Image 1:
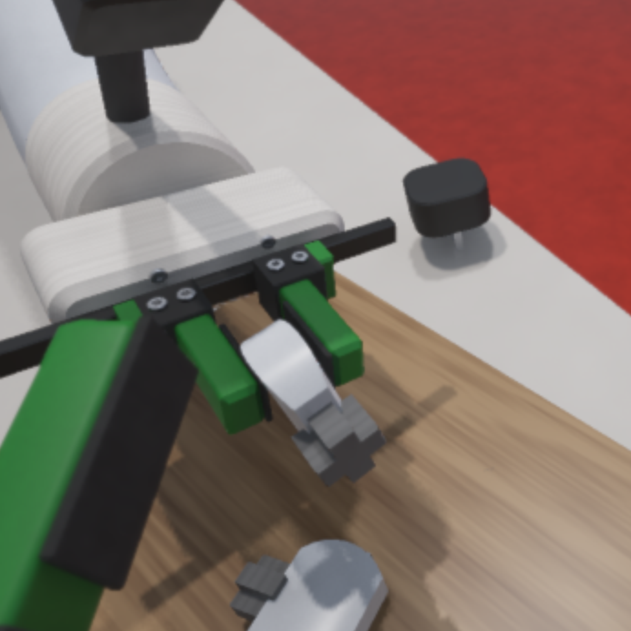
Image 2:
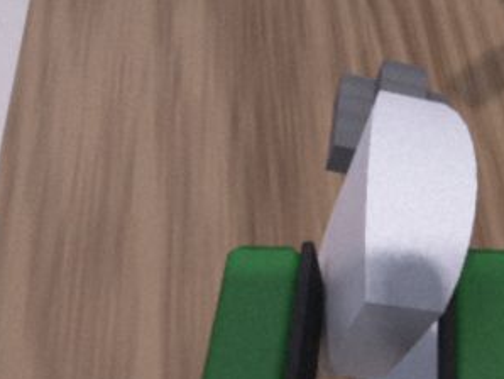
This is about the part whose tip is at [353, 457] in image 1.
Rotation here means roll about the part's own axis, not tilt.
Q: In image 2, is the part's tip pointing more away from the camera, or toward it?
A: away
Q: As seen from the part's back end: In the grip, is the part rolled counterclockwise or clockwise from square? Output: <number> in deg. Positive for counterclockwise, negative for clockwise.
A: -17
